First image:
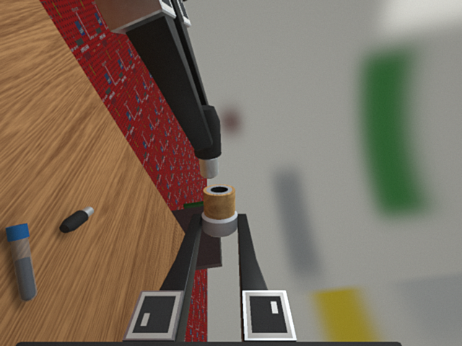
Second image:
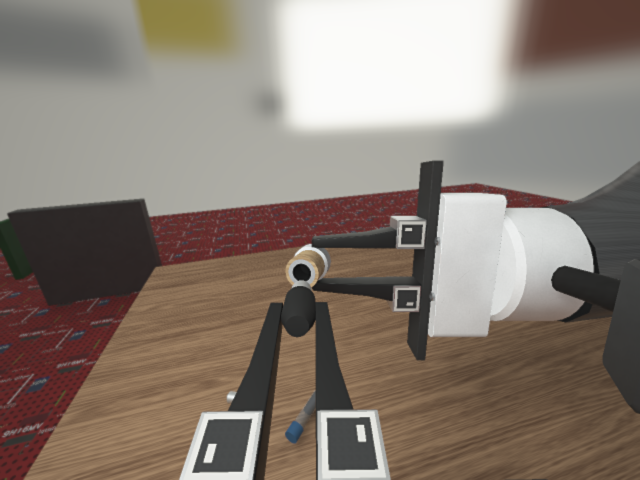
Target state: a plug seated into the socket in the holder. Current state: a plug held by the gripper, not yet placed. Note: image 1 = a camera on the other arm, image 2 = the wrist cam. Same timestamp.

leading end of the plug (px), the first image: [209, 175]
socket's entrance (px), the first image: [219, 189]
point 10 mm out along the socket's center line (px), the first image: [219, 173]
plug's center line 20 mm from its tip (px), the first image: [207, 143]
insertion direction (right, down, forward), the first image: [0.00, 0.96, 0.28]
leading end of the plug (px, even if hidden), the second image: [301, 288]
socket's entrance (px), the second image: [301, 272]
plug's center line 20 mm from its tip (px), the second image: [299, 305]
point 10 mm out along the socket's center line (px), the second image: [295, 278]
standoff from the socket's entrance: 10.0 mm
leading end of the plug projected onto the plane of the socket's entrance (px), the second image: [307, 282]
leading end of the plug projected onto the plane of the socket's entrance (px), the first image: [210, 191]
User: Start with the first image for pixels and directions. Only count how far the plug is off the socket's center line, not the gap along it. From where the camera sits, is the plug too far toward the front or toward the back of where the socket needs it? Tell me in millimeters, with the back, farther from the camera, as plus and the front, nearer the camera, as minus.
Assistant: -2.6 mm
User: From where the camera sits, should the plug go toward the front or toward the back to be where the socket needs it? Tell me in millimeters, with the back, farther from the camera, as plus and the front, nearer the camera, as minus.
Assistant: +2.6 mm
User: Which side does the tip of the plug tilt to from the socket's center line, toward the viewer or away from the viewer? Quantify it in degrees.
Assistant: away, 15.3 degrees
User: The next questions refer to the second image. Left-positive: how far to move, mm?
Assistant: 3.1 mm
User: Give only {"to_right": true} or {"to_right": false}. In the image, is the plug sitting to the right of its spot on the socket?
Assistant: {"to_right": true}
